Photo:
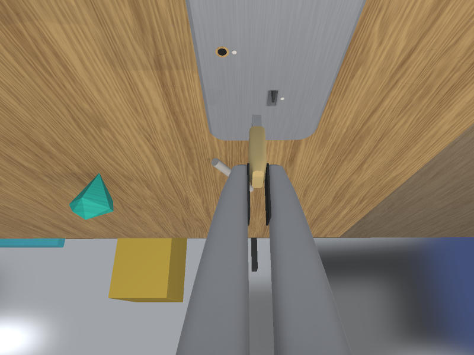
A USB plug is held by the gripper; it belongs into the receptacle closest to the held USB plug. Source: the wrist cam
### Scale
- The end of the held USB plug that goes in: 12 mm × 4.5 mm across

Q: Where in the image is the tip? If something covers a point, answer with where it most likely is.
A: [256, 124]

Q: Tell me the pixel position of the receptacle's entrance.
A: [272, 98]

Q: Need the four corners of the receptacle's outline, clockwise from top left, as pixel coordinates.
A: [268, 90], [278, 90], [275, 105], [266, 105]

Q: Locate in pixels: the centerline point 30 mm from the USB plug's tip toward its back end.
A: [257, 165]

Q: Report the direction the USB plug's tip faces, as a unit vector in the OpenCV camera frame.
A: [0.02, -0.71, 0.70]

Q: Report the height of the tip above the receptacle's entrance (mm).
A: 18 mm

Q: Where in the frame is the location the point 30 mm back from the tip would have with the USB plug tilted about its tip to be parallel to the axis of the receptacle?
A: [257, 178]

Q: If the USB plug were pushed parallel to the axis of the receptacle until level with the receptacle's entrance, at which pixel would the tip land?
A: [255, 95]

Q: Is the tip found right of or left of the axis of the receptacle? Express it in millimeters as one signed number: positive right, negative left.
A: -9

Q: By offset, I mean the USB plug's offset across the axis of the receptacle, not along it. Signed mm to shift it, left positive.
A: -9 mm

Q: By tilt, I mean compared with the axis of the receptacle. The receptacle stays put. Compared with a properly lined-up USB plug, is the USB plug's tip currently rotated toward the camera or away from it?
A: The tip is rotated 20.3° away from the camera.

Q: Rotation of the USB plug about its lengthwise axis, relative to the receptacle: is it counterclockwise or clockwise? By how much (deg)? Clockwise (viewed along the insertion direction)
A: Clockwise, 1.1°
